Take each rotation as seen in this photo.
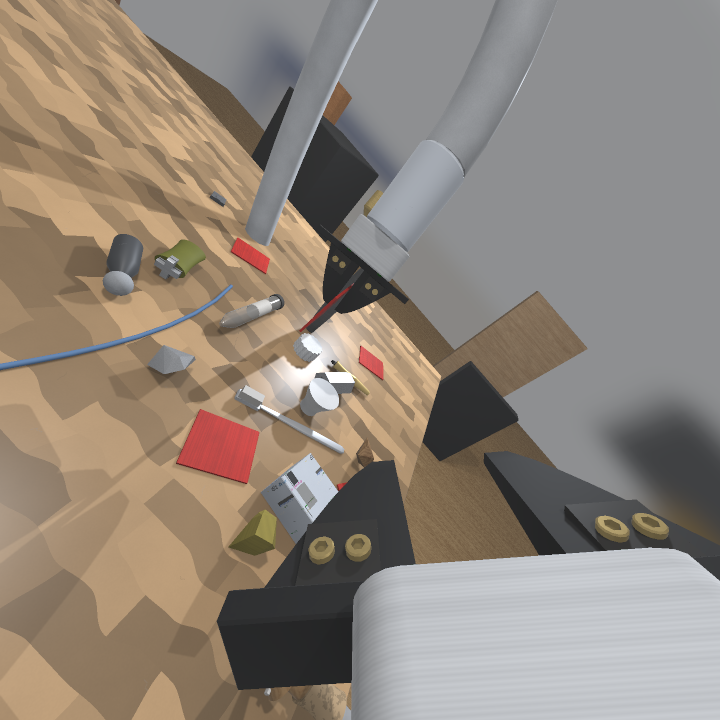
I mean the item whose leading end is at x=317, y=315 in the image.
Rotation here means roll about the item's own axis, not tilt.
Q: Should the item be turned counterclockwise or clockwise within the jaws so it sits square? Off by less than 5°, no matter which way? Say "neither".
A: counterclockwise
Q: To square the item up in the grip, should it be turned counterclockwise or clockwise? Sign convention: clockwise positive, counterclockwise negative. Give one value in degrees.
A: -11
